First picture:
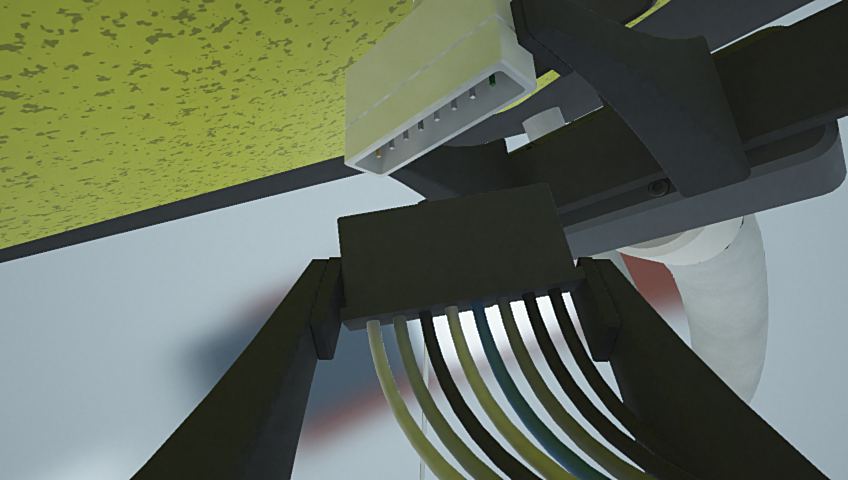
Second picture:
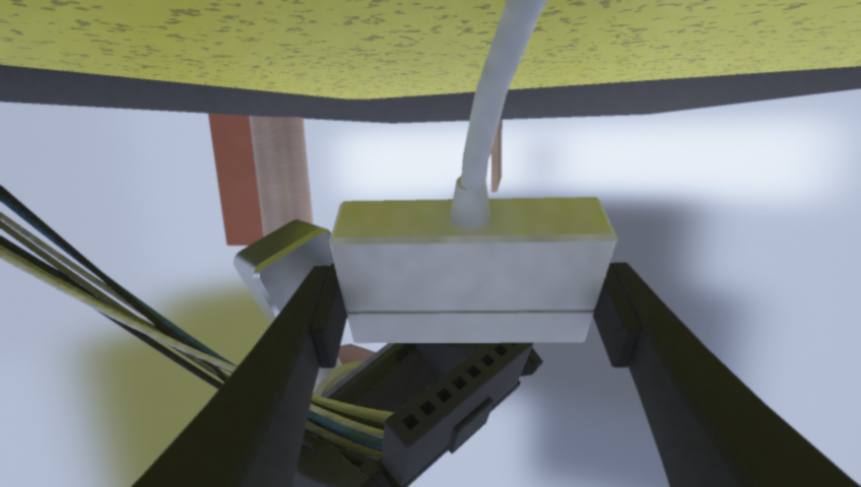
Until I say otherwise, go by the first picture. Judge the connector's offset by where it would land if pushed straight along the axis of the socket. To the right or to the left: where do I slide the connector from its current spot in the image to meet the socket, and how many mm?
To the left, 2 mm
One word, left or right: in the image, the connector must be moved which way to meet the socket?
left
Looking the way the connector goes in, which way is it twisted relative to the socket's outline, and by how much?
Clockwise, 44°
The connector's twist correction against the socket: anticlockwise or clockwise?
The twist correction is anticlockwise.
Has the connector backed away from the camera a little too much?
Yes
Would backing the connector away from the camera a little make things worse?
Yes
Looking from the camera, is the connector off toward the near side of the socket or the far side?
Far side
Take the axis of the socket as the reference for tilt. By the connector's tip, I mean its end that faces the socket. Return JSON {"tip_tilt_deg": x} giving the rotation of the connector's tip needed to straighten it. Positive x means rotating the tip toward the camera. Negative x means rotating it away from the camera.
{"tip_tilt_deg": 4}
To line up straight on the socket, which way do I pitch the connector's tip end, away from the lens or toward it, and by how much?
Toward the lens, 4°
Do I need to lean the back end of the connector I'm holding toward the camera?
No.
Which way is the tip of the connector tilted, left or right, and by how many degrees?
Left, 7 degrees
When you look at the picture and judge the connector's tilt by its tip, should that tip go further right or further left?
The tip should go further right.
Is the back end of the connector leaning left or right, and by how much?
Right, 7°
